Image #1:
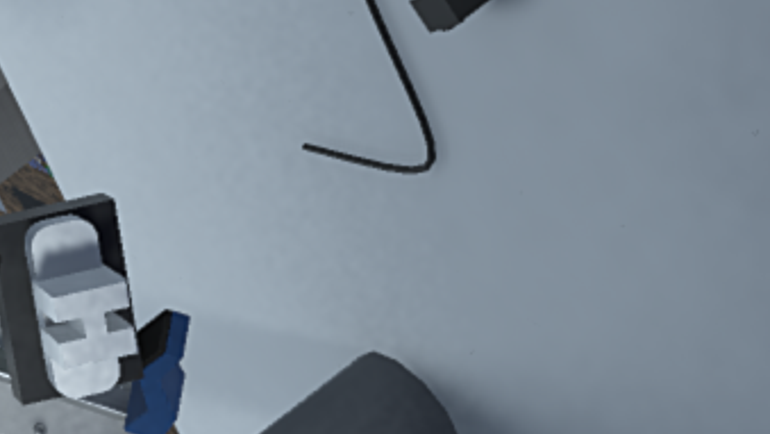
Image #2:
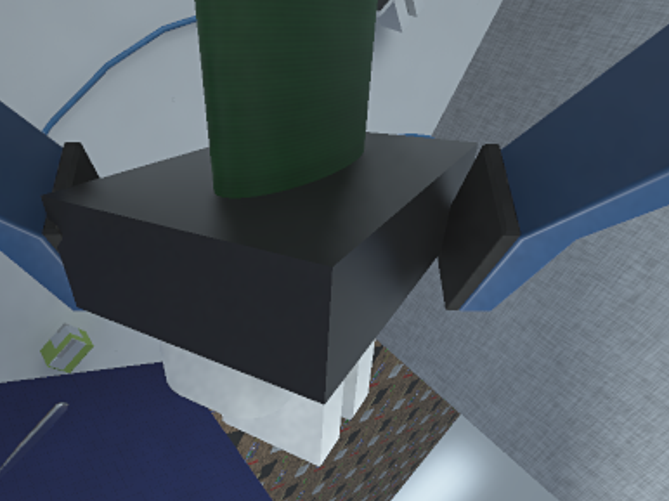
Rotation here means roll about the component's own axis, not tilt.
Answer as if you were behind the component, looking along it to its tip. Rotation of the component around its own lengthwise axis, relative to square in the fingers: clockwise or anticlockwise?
clockwise
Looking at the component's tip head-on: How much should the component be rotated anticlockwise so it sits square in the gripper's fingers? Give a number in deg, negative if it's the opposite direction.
-31
